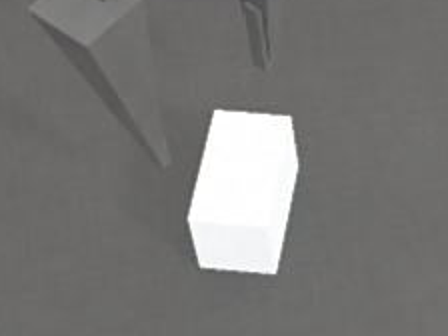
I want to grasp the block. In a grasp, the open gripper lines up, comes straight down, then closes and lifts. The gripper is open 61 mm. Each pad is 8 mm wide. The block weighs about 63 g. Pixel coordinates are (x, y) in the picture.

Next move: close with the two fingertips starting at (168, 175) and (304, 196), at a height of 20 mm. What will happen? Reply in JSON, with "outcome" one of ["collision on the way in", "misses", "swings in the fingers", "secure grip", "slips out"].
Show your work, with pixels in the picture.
Way in: clear.
The fingers overlap it by 16 mm from their tips.
Width at the pads: 33 mm
Once gripped, the pads press on it head-on.
Weight: about 63 g
Center of mass: (245, 192), 2 mm horizontally from the middle of where it's gripped
The pads can hold that.
Answer: {"outcome": "secure grip"}
